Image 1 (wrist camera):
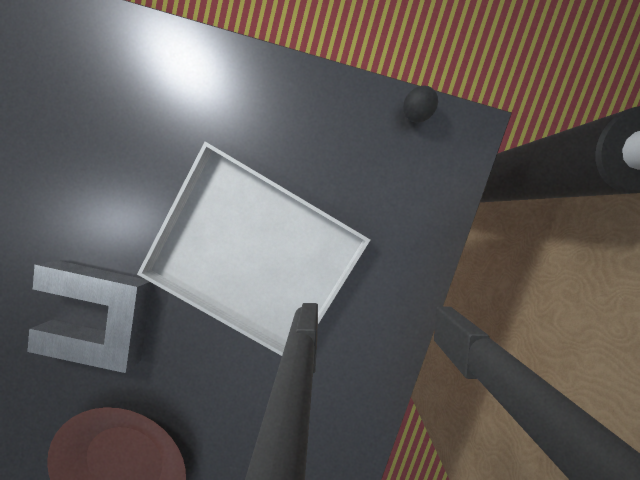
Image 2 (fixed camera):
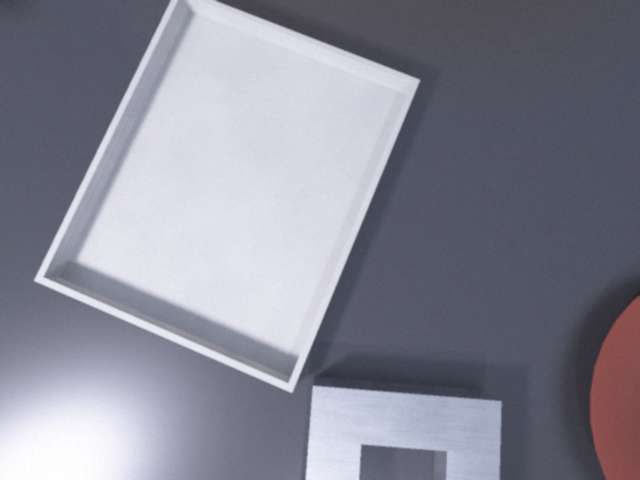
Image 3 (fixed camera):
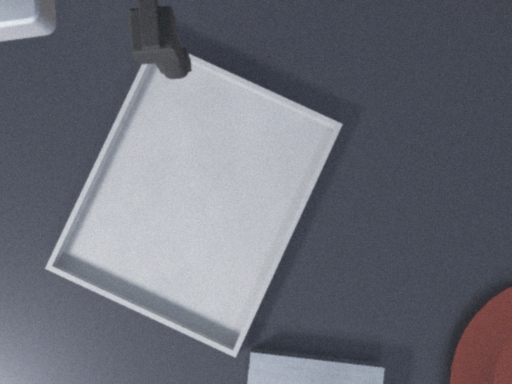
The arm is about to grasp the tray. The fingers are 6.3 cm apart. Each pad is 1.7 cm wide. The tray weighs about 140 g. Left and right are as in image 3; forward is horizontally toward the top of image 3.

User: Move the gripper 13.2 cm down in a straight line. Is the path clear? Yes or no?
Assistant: Yes
